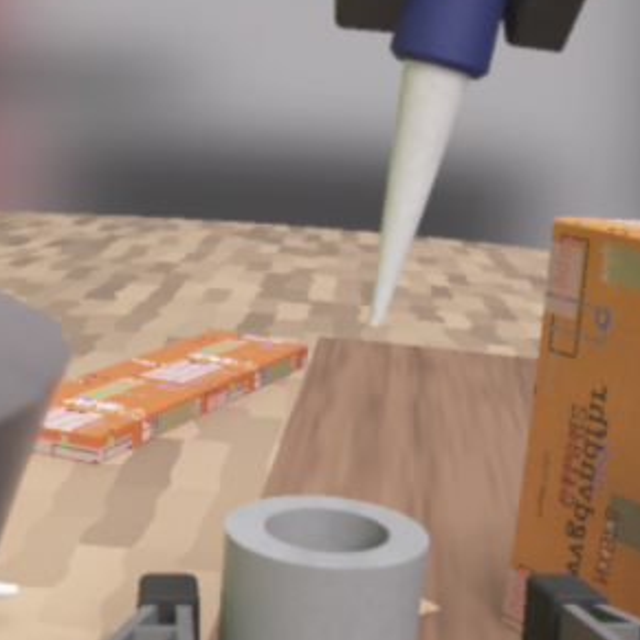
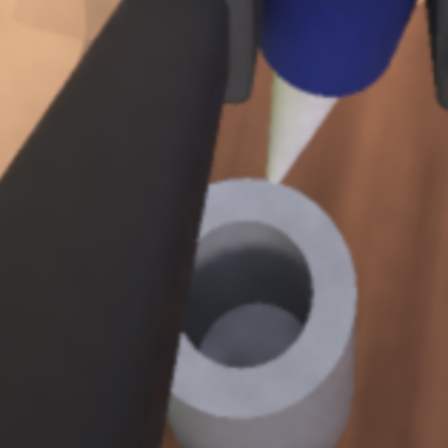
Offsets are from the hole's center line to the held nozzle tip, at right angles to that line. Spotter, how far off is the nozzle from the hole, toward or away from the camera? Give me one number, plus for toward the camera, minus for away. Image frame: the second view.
-3.1 mm
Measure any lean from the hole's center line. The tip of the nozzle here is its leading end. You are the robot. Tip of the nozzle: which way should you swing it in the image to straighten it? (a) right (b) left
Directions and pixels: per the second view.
a
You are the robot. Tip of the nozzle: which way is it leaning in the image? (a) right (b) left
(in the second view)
b
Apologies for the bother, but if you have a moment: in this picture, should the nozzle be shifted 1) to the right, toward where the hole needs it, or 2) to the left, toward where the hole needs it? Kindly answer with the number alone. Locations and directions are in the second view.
2
